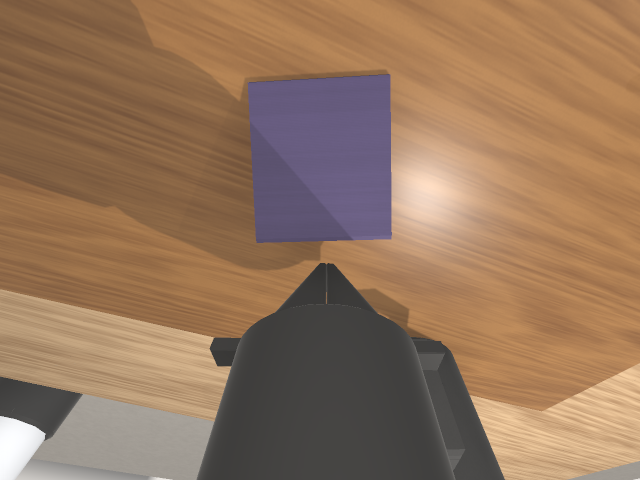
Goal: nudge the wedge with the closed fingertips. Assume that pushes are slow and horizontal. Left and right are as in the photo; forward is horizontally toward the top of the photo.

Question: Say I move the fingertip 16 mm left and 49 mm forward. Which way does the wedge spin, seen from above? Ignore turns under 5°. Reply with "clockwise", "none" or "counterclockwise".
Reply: clockwise

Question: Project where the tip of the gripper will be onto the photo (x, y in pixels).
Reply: (293, 197)

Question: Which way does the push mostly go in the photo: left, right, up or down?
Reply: up

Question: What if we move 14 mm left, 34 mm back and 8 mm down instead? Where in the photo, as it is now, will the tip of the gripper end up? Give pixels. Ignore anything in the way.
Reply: (305, 302)
